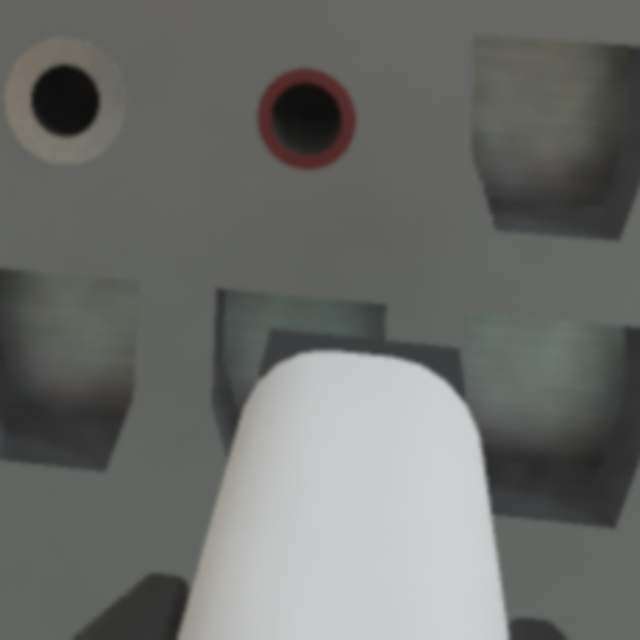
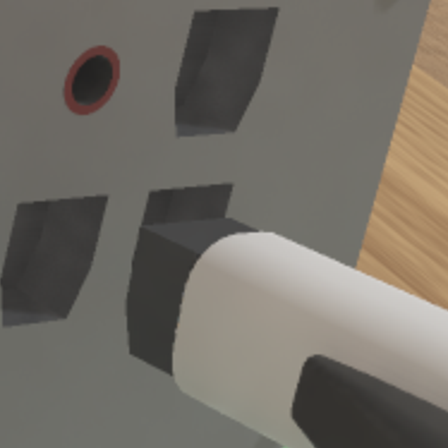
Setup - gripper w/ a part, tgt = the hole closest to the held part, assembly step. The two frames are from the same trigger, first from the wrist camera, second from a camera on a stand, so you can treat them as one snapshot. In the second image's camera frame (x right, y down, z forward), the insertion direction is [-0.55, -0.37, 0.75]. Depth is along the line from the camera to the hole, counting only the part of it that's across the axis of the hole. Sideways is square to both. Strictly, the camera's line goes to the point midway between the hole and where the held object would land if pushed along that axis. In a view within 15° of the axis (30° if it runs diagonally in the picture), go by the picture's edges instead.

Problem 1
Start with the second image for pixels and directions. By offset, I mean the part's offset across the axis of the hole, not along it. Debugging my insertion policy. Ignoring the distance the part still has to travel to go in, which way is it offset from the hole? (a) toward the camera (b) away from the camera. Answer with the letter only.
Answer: b

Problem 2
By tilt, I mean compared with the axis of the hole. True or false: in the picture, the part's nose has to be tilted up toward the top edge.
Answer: True

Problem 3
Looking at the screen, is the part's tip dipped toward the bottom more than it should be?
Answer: Yes

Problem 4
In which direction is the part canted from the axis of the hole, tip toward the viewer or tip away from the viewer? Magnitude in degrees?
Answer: away, 3°

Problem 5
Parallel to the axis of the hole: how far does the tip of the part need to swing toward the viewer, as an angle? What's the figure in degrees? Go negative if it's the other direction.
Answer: +3

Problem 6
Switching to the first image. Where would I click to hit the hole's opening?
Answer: (297, 393)

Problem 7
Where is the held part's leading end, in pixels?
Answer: (360, 449)

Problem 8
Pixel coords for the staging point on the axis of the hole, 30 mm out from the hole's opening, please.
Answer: (270, 622)

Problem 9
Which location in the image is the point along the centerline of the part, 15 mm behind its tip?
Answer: (354, 550)

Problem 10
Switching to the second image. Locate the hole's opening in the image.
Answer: (49, 261)

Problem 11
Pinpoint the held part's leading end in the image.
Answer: (171, 285)

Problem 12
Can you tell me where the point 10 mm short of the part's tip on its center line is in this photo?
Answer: (236, 317)

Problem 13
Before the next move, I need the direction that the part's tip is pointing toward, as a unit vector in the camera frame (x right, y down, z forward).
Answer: [-0.54, -0.30, 0.78]

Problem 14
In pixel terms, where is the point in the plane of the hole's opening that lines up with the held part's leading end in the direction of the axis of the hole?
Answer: (87, 236)

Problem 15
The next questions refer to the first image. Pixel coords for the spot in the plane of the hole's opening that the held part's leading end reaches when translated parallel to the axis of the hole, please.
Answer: (362, 365)
